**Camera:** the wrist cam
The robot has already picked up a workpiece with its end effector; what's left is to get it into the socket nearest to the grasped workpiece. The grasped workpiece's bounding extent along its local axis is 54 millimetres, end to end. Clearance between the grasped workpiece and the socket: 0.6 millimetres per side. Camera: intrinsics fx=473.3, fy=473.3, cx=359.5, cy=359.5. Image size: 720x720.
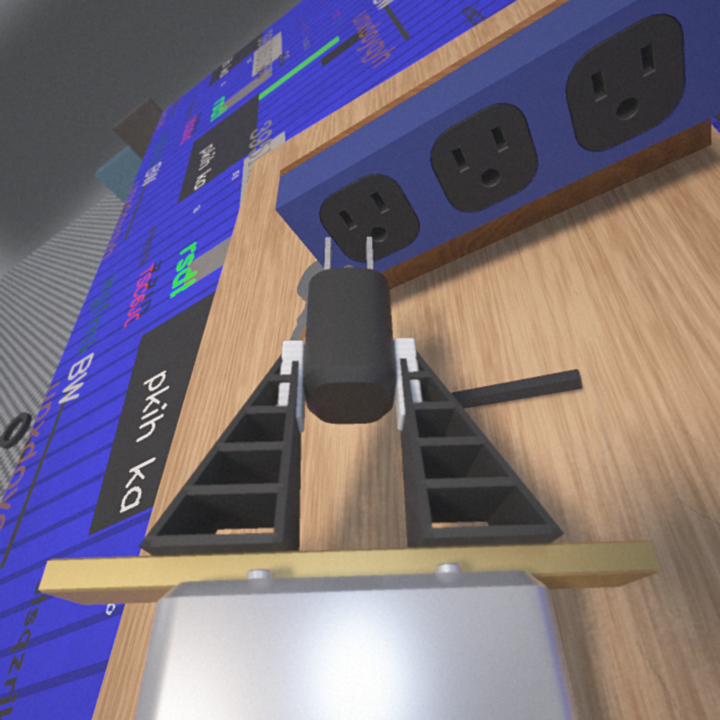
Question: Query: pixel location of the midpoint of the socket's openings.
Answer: [370, 222]
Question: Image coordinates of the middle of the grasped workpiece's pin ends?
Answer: [349, 256]
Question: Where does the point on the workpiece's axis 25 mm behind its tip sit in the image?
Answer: [349, 316]
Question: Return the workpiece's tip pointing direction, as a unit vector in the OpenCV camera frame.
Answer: [-0.02, -0.83, 0.55]
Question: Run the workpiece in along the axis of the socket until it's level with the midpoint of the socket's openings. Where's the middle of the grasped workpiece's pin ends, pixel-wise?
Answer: [348, 222]
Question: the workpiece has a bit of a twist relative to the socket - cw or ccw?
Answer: cw
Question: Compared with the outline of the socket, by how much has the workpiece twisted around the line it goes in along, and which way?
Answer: Clockwise, 30.6°.
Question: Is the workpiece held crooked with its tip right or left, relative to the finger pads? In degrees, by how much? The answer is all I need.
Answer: 0.8° right
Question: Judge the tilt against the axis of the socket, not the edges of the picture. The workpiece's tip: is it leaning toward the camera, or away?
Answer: toward
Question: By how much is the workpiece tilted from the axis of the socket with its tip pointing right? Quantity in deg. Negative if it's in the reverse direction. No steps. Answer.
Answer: 1.2
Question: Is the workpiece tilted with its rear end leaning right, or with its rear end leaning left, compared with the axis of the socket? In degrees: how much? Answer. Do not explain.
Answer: 1.2° left
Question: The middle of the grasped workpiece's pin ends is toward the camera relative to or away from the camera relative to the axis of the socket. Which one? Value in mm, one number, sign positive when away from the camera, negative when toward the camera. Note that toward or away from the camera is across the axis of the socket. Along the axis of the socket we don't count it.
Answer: -0.6
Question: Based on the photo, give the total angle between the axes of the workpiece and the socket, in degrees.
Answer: 5.9
